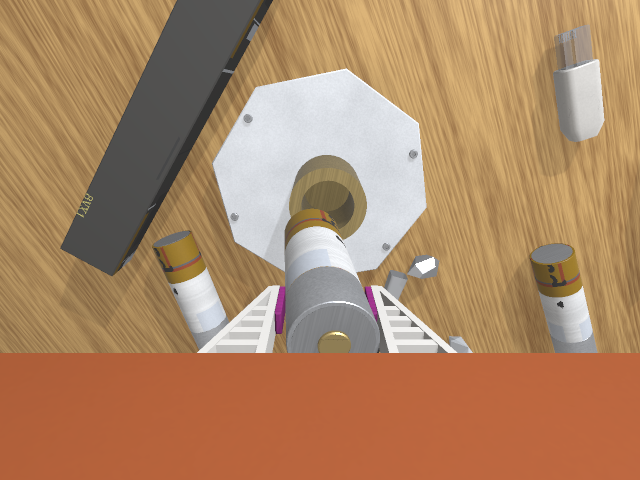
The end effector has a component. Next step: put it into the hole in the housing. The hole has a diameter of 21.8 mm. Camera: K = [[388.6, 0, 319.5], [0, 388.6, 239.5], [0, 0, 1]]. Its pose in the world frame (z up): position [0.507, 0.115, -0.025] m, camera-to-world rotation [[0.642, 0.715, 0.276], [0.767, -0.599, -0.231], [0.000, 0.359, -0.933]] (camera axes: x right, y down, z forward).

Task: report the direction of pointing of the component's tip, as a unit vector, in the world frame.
[-0.06, -0.07, -1.00]
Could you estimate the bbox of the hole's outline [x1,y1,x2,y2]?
[301, 180, 354, 231]
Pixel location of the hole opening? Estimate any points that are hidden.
(327, 206)
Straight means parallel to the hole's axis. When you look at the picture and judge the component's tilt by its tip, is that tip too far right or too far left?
The tip is too far left.
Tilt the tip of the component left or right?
Right
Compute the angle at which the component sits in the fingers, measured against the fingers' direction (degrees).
5°
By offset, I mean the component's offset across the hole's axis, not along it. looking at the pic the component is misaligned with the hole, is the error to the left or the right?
to the left
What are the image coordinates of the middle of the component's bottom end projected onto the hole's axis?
(328, 216)
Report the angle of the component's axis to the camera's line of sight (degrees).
21°
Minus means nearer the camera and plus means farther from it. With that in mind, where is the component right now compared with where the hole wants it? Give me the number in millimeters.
+7.4 mm
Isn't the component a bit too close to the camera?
No
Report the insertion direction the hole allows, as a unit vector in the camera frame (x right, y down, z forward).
[0.00, -0.36, 0.93]
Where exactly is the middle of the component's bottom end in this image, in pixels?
(311, 234)
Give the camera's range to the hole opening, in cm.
16.0 cm
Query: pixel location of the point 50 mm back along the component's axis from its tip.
(324, 298)
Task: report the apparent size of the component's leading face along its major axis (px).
54 px
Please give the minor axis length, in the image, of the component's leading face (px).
50 px
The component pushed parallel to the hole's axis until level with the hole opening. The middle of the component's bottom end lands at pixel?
(312, 223)
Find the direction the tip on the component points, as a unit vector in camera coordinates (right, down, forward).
[-0.09, -0.36, 0.93]
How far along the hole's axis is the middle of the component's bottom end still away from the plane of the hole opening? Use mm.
12.6 mm
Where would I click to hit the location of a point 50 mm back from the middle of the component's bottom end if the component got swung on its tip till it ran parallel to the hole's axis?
(307, 298)
